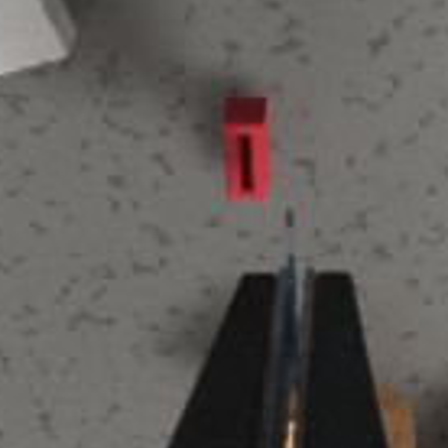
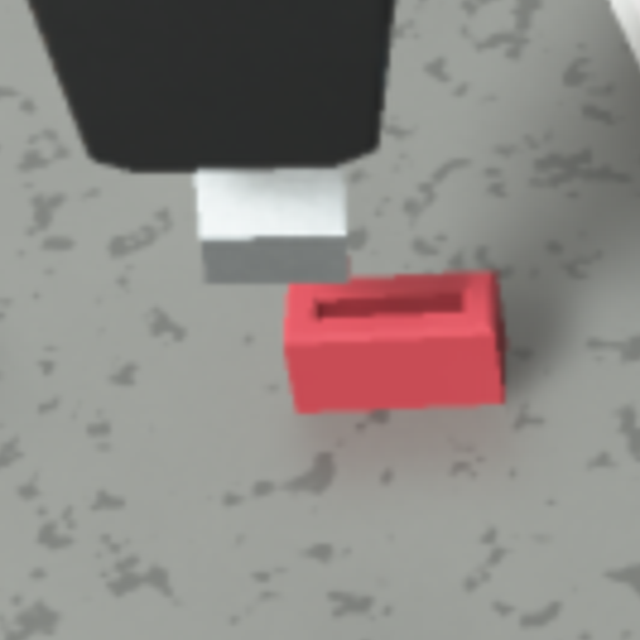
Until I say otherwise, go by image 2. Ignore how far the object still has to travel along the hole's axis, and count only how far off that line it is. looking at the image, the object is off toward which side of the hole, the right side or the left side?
the left side

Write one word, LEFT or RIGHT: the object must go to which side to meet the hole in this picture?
RIGHT

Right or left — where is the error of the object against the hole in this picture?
Left

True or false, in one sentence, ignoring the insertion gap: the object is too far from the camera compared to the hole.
False, it is not too far from the camera.

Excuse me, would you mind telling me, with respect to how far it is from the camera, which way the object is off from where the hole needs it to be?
Too near the camera

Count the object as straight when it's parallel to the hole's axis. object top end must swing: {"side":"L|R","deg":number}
{"side":"L","deg":5}

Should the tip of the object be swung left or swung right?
It should be swung right.

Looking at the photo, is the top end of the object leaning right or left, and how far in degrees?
Right, 5°

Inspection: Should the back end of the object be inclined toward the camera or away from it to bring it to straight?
The back end should be inclined 4° away from the camera.

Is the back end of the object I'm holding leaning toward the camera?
Yes.

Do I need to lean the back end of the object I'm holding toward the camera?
No.
